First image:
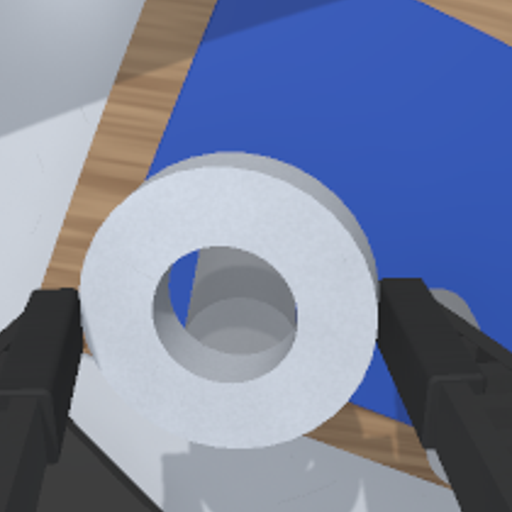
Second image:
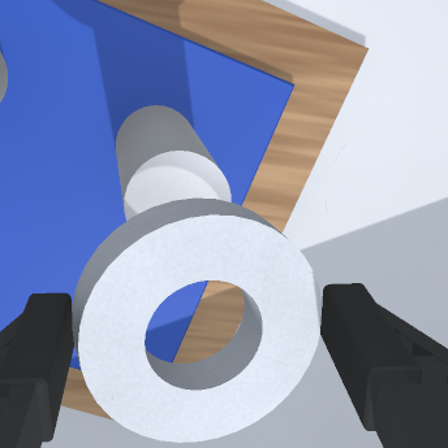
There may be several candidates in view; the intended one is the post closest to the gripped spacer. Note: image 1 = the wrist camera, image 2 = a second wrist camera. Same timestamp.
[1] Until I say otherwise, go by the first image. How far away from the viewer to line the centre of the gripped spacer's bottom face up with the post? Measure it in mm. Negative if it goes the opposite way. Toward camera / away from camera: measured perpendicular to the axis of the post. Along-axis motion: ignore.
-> 17.7

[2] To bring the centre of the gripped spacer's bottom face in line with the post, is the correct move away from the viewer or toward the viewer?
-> away

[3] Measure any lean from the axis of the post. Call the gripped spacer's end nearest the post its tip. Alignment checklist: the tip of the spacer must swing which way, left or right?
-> left

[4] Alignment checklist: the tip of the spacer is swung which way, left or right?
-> right
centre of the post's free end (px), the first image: x=240, y=352
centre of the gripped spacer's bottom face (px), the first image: x=235, y=292
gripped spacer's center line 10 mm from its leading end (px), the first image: x=224, y=315
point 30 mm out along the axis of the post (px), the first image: x=236, y=437
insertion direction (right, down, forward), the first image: [0.06, -0.43, 0.90]
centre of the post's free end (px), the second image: x=178, y=205
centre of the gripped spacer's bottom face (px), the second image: x=189, y=313
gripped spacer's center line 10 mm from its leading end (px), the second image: x=203, y=335
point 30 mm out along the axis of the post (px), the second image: x=197, y=255
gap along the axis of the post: 14.1 mm
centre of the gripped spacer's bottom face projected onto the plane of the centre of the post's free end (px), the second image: x=181, y=286
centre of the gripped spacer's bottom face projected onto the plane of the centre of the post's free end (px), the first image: x=237, y=262

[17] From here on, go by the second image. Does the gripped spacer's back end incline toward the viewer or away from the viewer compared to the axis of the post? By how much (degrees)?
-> 3° away
